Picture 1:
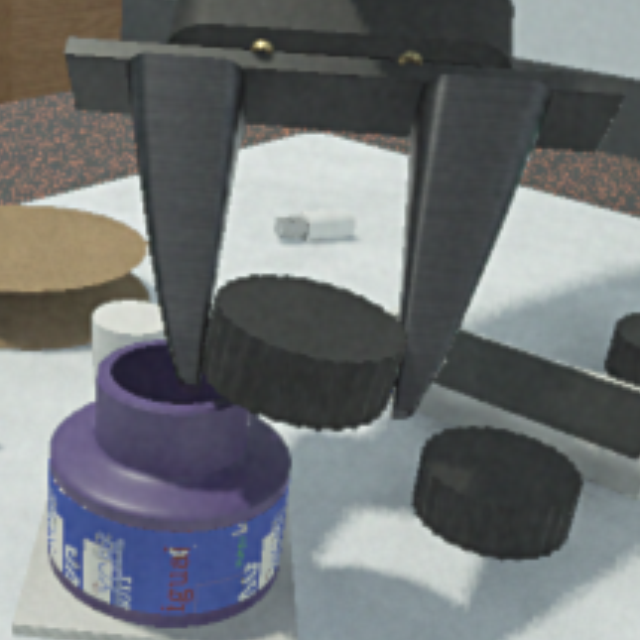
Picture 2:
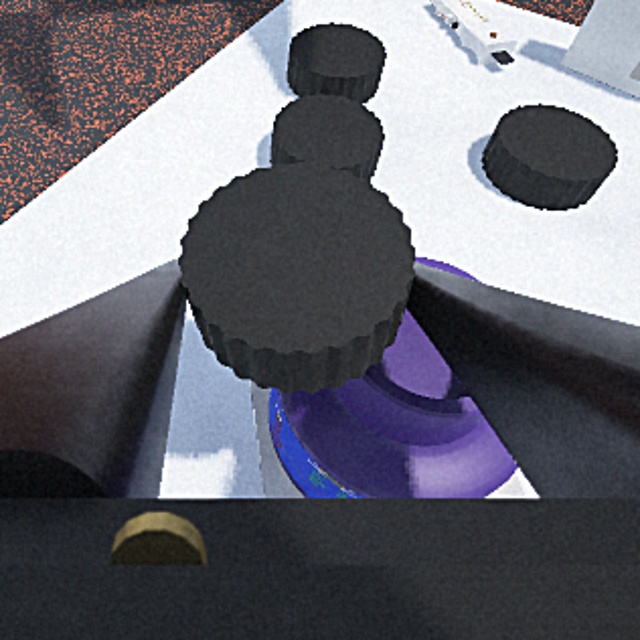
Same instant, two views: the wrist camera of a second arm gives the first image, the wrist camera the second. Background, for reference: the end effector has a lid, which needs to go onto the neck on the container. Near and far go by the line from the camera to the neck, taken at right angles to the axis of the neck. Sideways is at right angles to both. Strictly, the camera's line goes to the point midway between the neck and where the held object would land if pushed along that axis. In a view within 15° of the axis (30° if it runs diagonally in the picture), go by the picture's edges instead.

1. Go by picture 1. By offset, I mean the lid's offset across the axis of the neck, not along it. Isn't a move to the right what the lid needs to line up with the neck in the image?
No
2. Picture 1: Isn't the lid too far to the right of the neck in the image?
Yes
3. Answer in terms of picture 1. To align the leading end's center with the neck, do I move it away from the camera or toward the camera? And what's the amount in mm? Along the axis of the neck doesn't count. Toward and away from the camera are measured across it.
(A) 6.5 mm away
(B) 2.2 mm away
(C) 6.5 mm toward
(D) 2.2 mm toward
A
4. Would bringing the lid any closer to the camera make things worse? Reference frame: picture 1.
Yes
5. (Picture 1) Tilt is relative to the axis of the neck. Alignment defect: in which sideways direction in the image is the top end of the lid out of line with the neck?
Right
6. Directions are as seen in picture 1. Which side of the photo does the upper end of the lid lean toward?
The right.
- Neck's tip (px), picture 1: [174, 372]
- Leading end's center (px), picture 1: [293, 380]
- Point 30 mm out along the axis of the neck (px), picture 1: [183, 247]
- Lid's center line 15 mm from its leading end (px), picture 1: [310, 318]
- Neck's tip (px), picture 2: [429, 327]
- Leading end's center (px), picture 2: [295, 293]
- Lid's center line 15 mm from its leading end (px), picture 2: [293, 248]
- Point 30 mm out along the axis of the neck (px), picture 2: [486, 232]
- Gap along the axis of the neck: 4.3 mm
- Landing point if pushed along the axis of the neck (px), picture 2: [293, 305]
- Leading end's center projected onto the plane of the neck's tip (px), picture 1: [290, 397]
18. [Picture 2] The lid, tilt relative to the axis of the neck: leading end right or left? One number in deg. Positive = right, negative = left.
6
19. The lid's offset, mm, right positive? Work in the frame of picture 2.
-25.7 mm
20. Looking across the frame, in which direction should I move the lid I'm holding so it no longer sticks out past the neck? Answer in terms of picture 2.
To the right.
